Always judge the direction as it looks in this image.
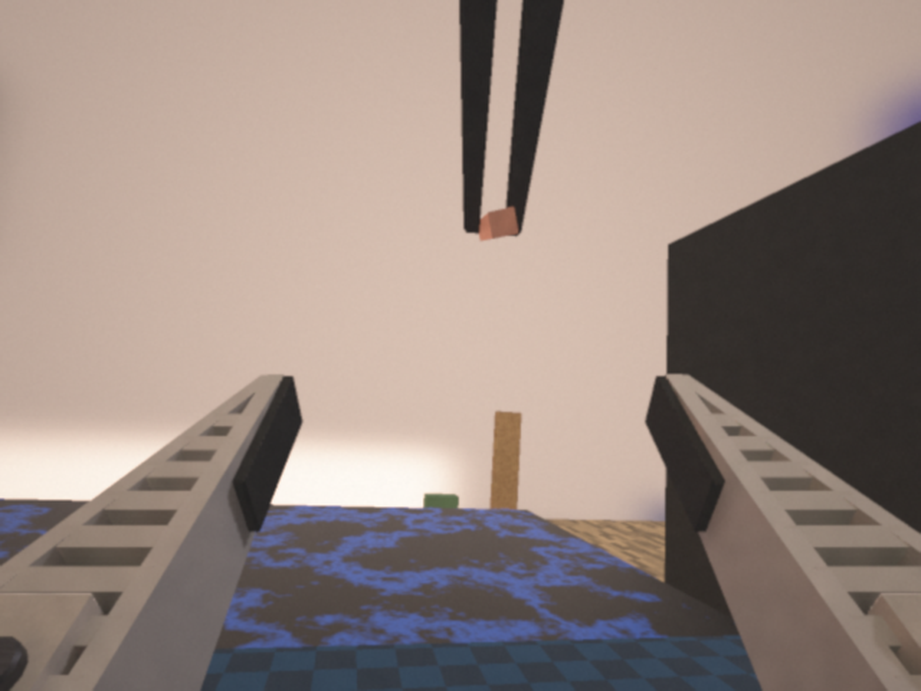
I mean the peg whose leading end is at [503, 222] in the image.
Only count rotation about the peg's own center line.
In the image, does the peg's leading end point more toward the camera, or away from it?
toward
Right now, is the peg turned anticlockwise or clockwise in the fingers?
anticlockwise
